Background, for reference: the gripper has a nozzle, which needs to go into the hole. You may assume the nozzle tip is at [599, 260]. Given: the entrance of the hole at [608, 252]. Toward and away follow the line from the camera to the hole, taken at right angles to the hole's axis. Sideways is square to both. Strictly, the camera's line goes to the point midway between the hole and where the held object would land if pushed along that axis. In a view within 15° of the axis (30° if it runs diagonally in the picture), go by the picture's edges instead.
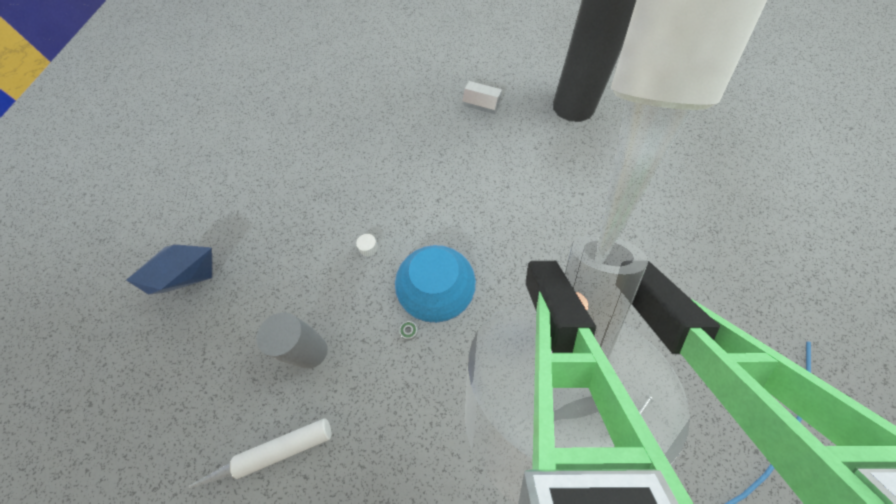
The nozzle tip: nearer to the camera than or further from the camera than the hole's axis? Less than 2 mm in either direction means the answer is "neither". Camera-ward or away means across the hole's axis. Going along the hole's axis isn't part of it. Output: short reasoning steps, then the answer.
Leading end at [599, 260], hole at [608, 252]
Gap along the axis ≈ 0.2 mm
Pushed straight in, it lands at [599, 261]
Its miss has a component of 10.6 px nearer to the camera
Scale that way ≈ 2.18 px/mm
Offset = 10.6 / 2.18 = 4.9 mm
Final answer: nearer

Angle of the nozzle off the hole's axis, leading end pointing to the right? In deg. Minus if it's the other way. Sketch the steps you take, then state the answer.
Leading end at [599, 260]
30 mm back along its center line: [649, 126]
If it were straight, that would be at [640, 125]
The difference has a component of 9.1 px to the right
At about 6.1 px/mm, that's 9.1 / 6.1 = 1.5 mm
Its rear end leans asin(1.5 / 30) = 3° that way, so its leading end points to the left
Final answer: -3

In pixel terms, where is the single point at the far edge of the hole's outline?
[611, 242]

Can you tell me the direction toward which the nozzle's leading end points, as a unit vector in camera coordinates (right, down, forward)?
[-0.06, 0.82, 0.57]
